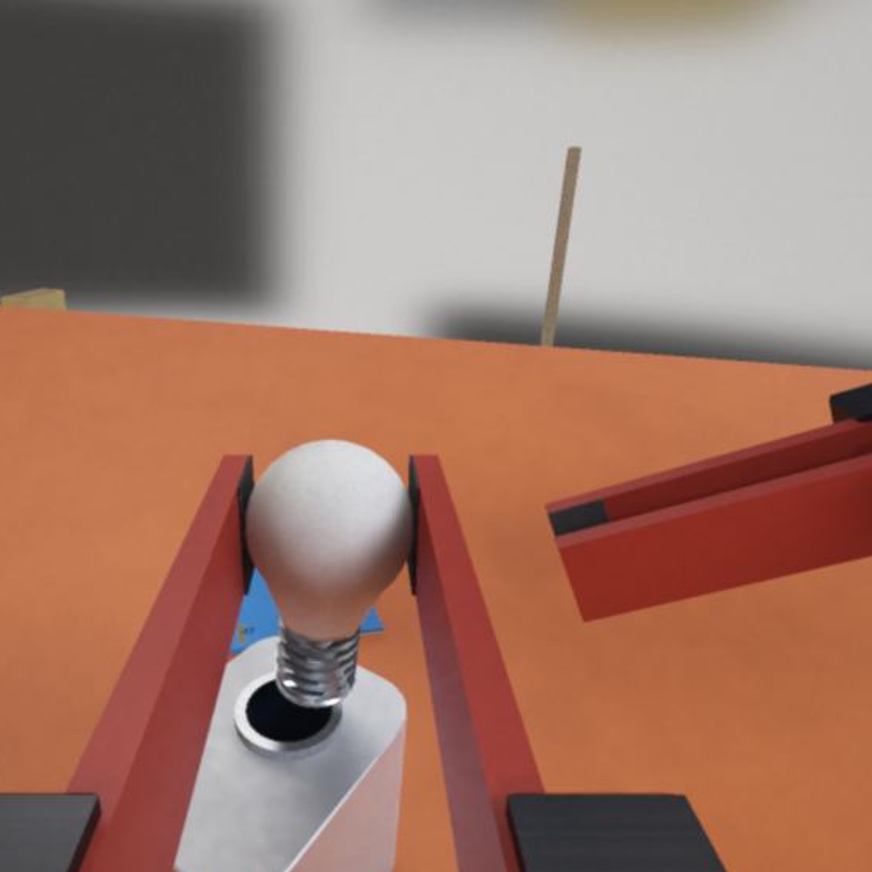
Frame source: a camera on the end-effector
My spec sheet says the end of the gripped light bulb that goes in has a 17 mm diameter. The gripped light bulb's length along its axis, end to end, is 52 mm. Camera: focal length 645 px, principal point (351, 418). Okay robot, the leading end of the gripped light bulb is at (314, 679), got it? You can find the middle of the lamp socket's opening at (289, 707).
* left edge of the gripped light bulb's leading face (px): (277, 678)
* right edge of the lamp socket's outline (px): (332, 706)
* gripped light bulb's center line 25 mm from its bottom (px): (324, 576)
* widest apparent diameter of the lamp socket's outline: 87 px
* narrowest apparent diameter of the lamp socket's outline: 65 px
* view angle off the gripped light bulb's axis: 49°
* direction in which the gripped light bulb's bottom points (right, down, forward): [-0.10, 0.94, 0.32]
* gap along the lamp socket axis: 6.3 mm
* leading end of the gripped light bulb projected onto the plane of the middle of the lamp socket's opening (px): (314, 703)
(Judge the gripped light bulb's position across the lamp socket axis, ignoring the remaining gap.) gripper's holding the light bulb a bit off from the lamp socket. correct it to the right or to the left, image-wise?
to the left
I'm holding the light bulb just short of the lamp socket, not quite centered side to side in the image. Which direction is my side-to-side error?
Rightward.
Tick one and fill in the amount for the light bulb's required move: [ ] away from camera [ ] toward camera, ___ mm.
Toward camera, 1.0 mm
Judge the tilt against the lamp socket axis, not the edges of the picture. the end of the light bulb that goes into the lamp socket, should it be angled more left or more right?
right
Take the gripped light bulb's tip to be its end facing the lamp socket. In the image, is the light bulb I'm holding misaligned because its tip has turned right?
No
